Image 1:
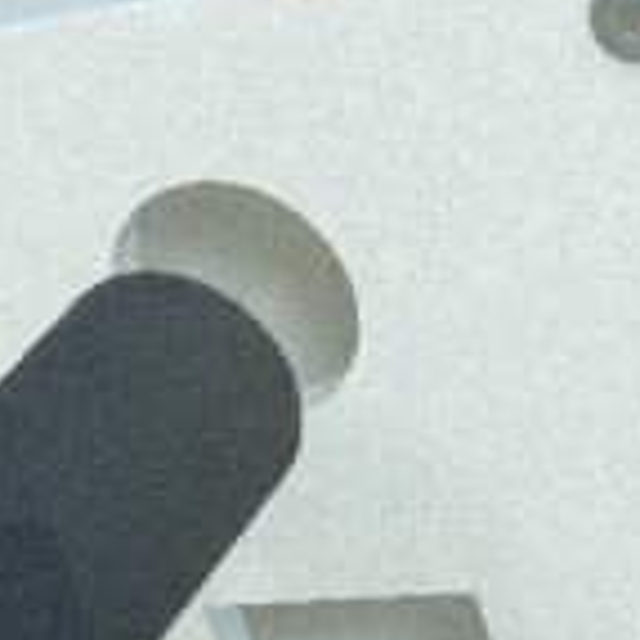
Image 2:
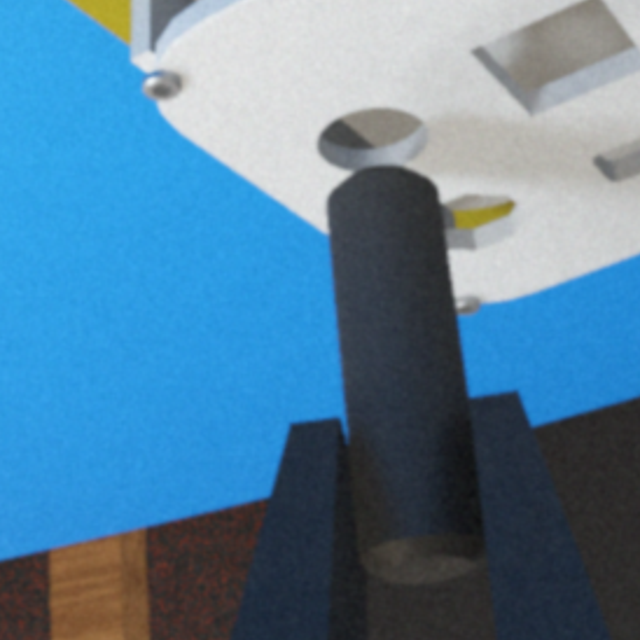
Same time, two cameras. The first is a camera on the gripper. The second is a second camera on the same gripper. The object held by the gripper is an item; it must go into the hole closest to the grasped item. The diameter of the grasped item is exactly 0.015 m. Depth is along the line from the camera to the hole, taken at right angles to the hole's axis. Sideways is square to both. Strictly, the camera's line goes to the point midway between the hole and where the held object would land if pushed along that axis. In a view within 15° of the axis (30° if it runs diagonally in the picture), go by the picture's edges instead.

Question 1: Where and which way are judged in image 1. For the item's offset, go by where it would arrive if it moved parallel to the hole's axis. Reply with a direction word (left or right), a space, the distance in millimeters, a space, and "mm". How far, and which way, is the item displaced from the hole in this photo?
right 0.9 mm
